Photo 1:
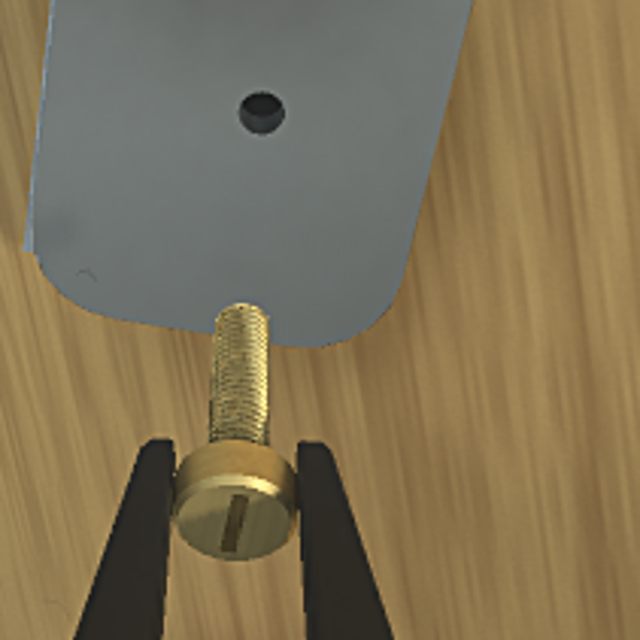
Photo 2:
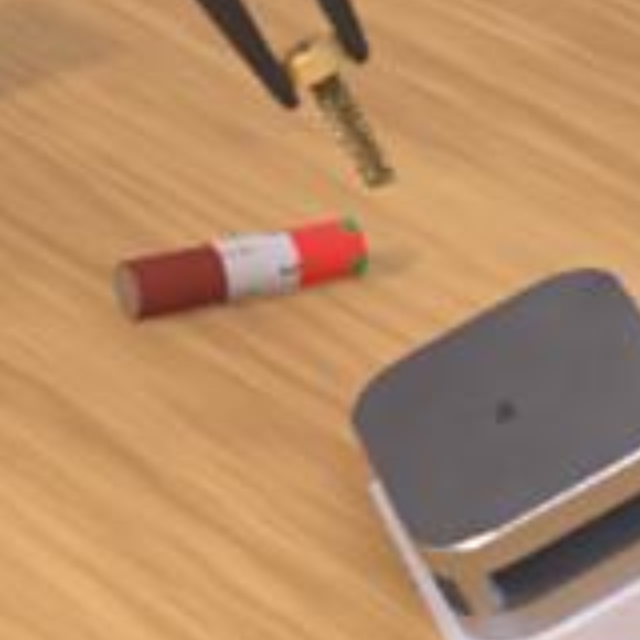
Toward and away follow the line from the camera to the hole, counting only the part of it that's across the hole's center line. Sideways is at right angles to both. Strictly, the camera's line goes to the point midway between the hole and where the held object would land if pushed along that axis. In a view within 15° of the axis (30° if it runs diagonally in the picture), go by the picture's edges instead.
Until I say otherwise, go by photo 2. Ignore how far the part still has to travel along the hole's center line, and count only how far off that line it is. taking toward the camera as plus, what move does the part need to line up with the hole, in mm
+4.5 mm
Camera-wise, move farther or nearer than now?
Nearer
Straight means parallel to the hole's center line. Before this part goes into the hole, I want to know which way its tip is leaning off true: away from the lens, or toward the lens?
Toward the lens
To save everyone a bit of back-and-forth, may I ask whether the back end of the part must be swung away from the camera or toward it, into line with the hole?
Toward
